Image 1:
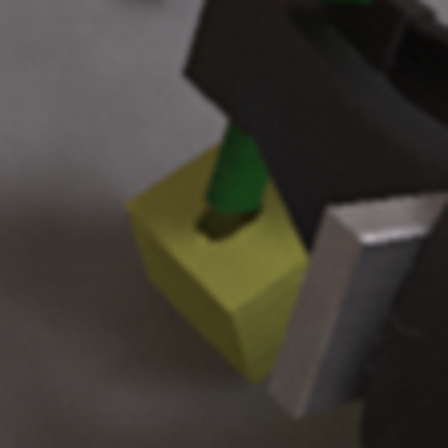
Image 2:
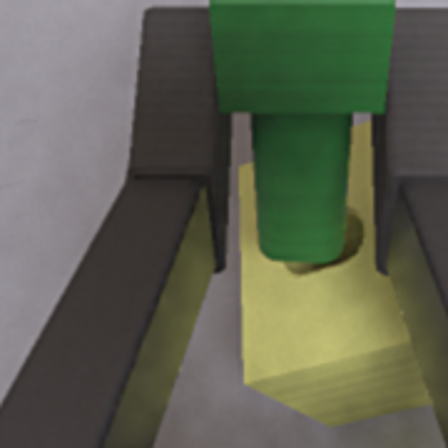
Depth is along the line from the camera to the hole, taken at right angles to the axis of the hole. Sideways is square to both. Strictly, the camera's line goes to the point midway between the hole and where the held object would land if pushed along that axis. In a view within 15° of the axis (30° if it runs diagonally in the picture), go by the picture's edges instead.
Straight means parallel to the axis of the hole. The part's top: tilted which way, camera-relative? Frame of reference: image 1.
Away from the camera.

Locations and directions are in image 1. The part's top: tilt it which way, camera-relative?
Toward the camera.

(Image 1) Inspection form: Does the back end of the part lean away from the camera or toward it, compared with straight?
The back end leans 16° away from the camera.

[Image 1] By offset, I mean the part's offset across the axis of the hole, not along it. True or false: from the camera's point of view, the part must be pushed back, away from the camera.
True

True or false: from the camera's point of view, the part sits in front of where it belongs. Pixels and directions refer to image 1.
True

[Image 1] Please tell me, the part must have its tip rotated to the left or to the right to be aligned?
To the right.

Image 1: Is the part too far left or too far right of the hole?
right
